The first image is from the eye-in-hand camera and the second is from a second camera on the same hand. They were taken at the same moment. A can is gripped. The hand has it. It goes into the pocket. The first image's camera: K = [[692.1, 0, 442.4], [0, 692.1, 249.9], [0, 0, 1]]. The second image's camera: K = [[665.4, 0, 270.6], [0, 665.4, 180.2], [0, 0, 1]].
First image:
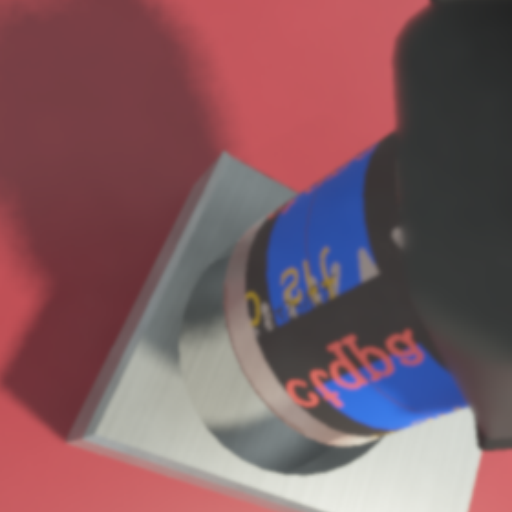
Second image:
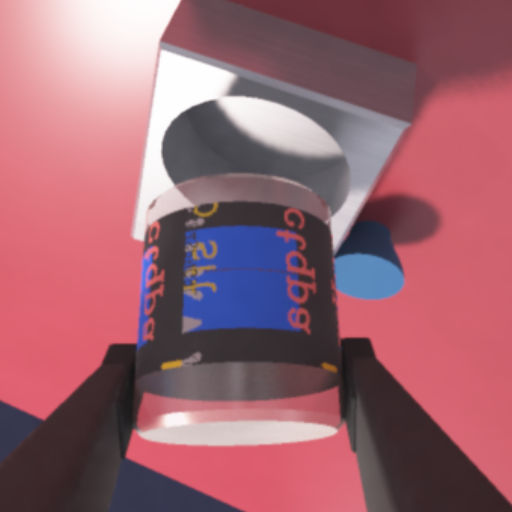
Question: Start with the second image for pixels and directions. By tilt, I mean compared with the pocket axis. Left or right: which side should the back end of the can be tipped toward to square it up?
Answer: Left

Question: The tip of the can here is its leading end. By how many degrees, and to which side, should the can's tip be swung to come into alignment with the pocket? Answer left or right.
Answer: 15 degrees, right

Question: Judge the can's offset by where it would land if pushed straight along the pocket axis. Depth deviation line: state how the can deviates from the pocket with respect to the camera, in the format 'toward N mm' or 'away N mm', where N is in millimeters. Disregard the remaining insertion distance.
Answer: toward 5 mm

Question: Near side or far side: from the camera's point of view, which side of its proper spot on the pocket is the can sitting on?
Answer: Near side

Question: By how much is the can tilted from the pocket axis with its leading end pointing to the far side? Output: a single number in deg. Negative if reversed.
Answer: -12

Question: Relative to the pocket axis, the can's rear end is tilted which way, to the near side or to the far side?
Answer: far side
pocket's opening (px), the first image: [308, 345]
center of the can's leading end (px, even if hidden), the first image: [323, 325]
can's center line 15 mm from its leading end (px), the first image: [375, 299]
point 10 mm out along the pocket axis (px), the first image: [327, 338]
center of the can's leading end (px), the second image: [238, 212]
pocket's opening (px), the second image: [254, 171]
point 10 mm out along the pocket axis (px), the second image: [246, 197]
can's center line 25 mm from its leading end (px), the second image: [239, 303]
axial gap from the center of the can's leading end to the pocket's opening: 20 mm
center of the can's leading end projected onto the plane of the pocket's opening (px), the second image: [255, 158]
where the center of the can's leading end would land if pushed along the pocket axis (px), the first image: [285, 339]
